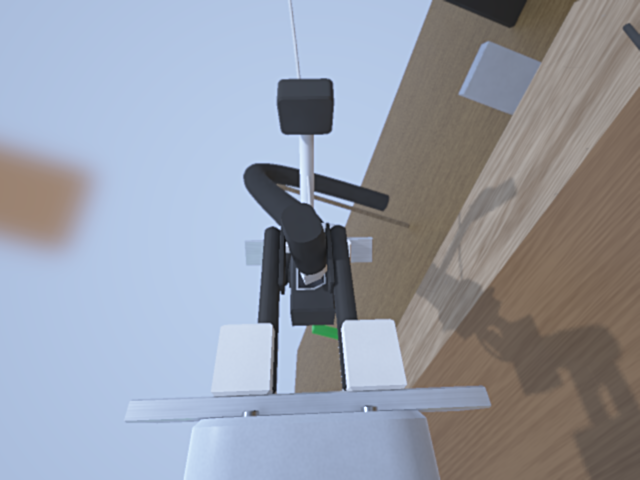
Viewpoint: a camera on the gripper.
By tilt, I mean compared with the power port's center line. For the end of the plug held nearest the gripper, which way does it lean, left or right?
left
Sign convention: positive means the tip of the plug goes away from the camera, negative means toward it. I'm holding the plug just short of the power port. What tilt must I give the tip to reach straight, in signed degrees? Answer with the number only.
-8
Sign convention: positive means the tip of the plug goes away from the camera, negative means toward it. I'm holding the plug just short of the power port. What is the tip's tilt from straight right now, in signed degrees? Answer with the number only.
8
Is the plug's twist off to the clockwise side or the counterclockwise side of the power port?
counterclockwise
